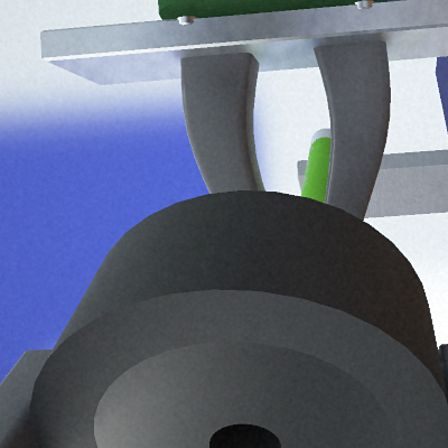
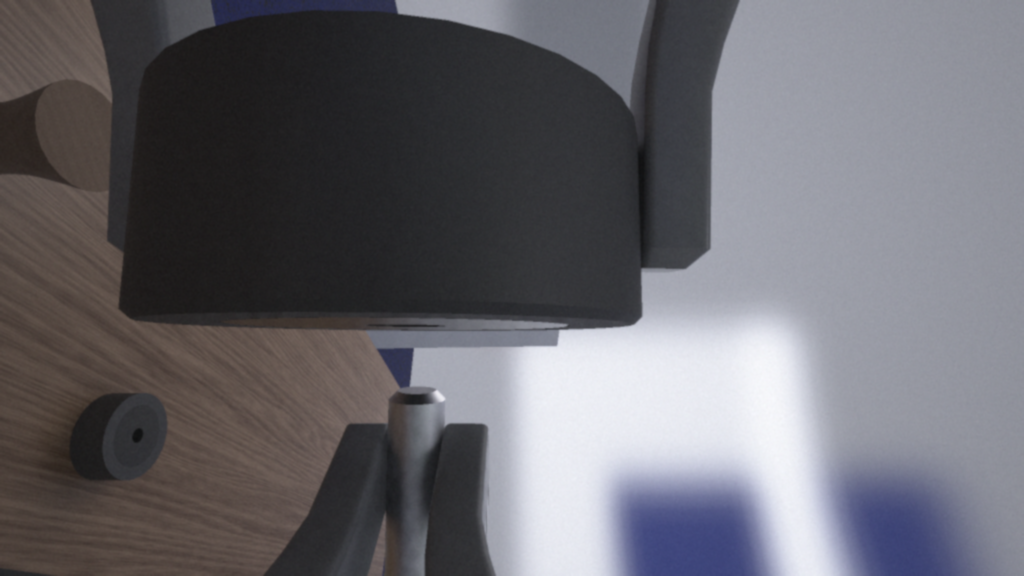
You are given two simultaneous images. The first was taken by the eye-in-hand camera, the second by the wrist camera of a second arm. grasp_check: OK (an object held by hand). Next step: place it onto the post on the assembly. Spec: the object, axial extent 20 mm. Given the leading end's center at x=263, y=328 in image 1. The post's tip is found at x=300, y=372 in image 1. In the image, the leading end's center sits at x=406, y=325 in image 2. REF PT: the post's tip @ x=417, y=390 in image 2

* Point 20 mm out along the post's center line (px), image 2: x=420, y=258
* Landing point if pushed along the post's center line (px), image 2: x=403, y=424
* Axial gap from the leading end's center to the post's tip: 11.0 mm
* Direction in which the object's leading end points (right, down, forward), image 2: [0.00, 0.99, -0.12]
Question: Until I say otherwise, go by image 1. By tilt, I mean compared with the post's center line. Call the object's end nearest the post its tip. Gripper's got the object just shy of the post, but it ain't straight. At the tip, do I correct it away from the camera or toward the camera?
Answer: Away
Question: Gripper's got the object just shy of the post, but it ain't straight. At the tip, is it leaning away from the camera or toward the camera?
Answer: Toward
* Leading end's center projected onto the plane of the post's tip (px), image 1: x=273, y=285
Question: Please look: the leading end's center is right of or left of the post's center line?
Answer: Left
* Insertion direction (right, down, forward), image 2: [-0.02, 1.00, -0.02]
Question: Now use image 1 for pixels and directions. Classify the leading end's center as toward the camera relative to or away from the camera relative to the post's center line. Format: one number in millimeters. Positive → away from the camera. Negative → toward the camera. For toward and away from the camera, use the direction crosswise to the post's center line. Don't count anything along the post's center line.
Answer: -18.7
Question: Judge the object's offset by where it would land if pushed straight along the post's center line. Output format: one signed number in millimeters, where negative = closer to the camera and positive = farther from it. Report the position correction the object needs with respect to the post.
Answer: 18.7
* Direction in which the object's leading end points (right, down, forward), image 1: [-0.01, -0.51, 0.86]
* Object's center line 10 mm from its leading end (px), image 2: x=408, y=237
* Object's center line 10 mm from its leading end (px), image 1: x=255, y=382
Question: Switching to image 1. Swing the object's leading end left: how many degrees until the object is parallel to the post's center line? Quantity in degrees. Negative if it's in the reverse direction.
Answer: -2
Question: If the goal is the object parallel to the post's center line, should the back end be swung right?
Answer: No
